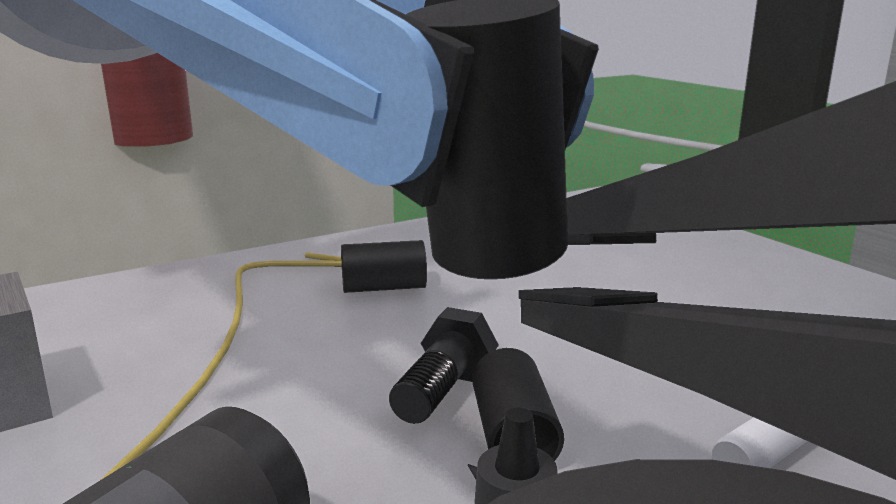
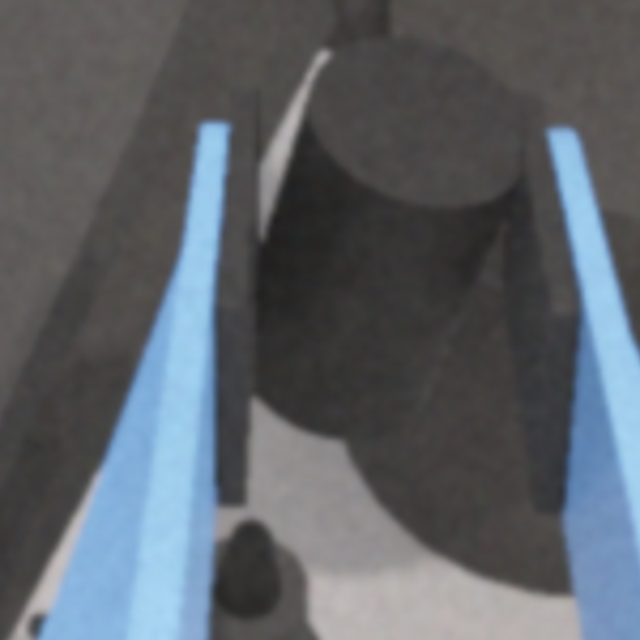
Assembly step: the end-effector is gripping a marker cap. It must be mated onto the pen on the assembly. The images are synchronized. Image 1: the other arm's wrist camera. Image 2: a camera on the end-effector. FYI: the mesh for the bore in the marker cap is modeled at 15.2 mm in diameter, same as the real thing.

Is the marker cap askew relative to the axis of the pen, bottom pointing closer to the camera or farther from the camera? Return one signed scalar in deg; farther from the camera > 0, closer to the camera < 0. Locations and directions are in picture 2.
-0.9

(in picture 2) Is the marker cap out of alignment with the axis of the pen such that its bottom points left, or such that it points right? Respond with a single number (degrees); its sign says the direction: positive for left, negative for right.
9.2

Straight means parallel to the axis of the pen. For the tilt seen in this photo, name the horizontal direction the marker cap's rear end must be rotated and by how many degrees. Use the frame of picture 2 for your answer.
Left, 9.2°

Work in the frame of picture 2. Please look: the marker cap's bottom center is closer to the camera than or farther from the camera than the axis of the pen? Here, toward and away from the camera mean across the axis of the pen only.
Farther

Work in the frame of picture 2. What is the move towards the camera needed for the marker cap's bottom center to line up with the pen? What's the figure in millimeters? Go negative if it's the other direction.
1
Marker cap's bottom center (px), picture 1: (499, 247)
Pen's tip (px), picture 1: (519, 414)
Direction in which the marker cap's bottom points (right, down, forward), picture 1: [0.10, 0.89, 0.45]
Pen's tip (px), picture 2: (251, 537)
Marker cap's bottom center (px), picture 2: (333, 355)
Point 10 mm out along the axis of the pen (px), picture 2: (254, 477)
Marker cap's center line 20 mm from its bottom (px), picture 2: (388, 204)
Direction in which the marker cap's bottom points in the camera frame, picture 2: [-0.20, 0.75, 0.63]
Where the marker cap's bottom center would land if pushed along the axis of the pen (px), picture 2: (314, 537)
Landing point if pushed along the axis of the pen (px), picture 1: (494, 432)

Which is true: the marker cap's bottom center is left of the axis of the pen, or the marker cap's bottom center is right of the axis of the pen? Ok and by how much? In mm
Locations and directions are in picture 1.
4 mm left

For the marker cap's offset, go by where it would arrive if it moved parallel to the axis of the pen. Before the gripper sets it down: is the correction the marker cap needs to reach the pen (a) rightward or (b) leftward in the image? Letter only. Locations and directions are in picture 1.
a

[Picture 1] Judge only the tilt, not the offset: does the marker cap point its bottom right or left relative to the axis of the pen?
Right

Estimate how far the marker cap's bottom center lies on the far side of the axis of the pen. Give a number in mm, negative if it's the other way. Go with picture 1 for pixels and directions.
-5

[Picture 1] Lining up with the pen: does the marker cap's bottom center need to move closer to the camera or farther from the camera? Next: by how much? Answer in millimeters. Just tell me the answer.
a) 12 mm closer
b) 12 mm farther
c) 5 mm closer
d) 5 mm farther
d
